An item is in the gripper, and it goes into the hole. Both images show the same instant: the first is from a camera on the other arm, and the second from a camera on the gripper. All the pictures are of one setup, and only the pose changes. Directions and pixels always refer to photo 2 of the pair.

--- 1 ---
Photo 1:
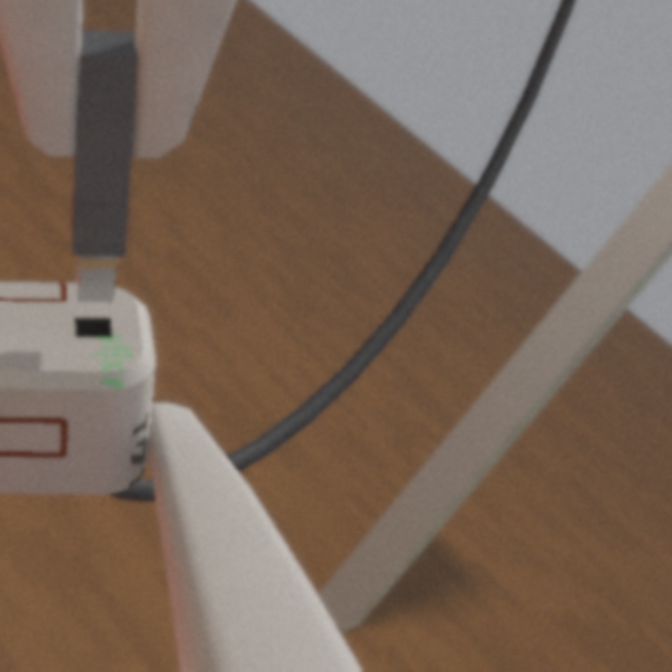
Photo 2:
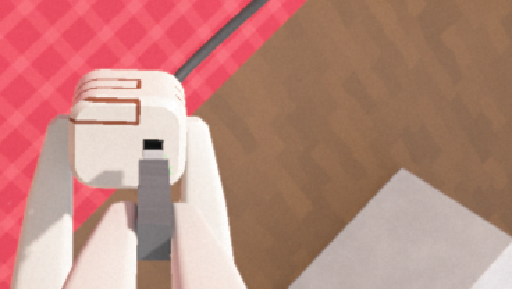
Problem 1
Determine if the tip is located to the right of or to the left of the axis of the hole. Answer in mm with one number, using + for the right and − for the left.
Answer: 0.0
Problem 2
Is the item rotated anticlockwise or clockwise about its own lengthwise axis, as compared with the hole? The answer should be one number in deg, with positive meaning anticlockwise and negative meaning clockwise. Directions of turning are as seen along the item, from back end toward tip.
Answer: 0
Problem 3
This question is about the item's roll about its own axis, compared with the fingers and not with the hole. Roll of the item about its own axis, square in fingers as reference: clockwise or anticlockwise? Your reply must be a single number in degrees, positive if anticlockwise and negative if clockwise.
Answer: 0
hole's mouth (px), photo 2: (153, 148)
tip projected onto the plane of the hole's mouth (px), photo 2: (153, 148)
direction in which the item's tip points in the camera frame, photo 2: [-0.03, -0.32, 0.95]

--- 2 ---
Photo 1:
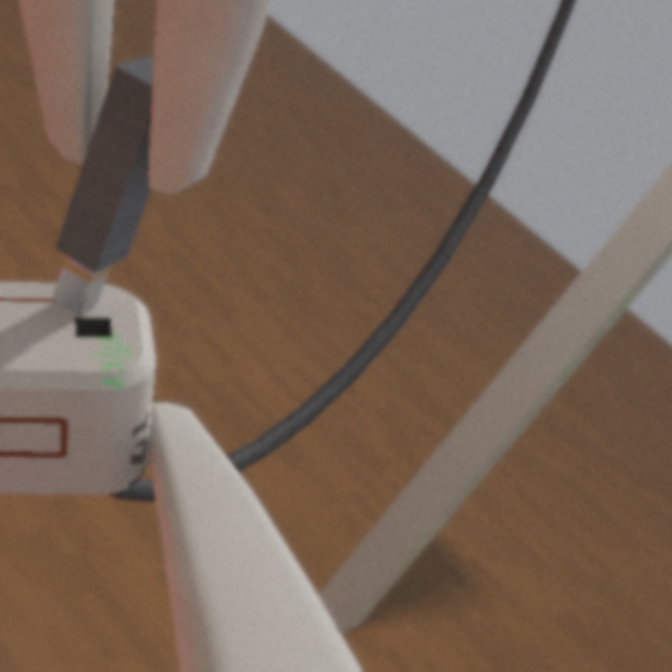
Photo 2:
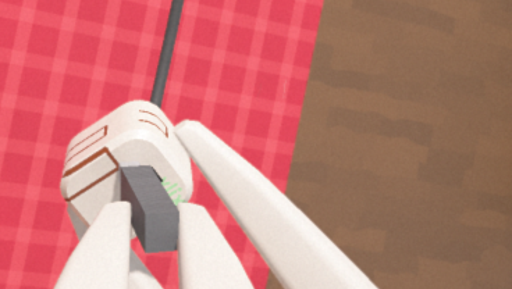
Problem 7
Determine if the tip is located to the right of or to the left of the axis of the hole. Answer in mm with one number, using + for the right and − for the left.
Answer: -4.2
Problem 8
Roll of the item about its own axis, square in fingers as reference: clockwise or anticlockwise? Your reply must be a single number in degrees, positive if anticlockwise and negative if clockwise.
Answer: 1
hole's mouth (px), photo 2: (149, 179)
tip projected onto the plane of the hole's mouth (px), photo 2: (128, 169)
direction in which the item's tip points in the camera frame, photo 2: [-0.23, -0.18, 0.96]

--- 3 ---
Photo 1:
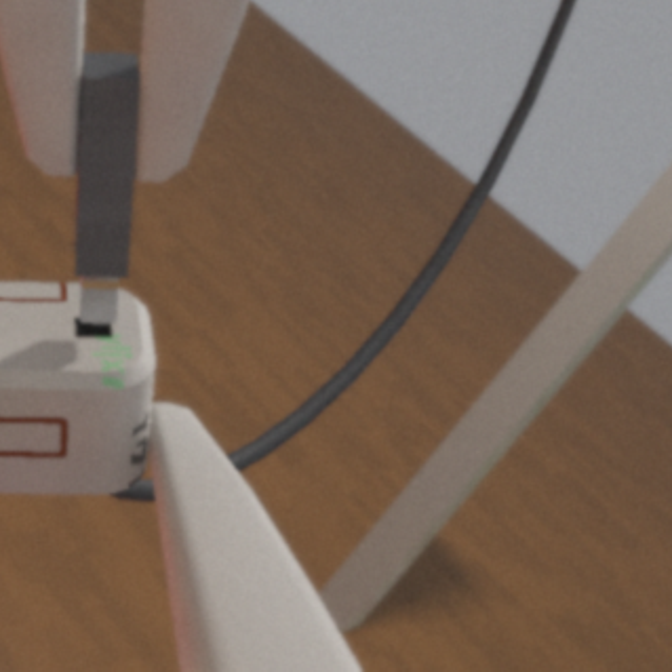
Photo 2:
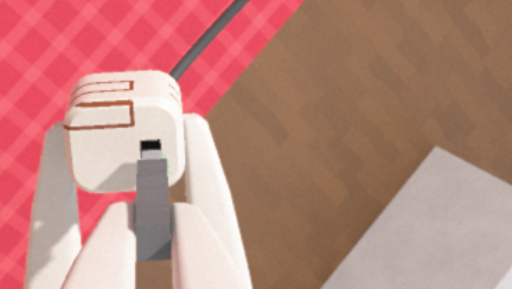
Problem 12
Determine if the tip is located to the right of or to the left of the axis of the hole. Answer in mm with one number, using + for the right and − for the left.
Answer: 0.4
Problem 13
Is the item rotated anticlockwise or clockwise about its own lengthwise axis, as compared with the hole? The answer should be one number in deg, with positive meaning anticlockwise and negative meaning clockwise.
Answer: -1
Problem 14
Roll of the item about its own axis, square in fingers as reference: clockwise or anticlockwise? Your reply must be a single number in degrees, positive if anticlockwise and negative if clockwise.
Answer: 4
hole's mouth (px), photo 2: (150, 149)
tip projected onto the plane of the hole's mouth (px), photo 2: (152, 153)
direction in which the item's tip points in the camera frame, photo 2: [-0.03, -0.32, 0.95]
